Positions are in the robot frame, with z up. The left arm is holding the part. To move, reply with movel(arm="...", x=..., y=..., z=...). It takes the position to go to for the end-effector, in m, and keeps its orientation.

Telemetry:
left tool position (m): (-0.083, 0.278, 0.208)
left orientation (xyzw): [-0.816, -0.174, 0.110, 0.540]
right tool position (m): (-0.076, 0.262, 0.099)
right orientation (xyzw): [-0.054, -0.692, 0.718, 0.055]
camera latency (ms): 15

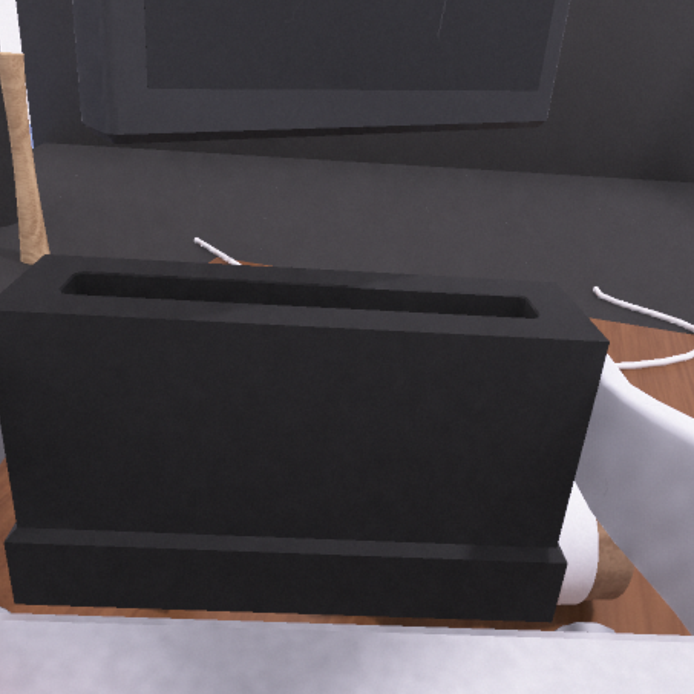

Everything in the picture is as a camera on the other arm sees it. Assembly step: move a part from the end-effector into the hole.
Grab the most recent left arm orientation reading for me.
[-0.816, -0.174, 0.110, 0.540]
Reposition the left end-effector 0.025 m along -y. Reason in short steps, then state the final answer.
Now at (-0.083, 0.278, 0.208)
Move by (0.000, -0.025, 0.000)
x: -0.083 + 0.000 = -0.083
y: 0.278 - 0.025 = 0.253
z: 0.208 + 0.000 = 0.208
Answer: movel(arm="left", x=-0.083, y=0.253, z=0.208)
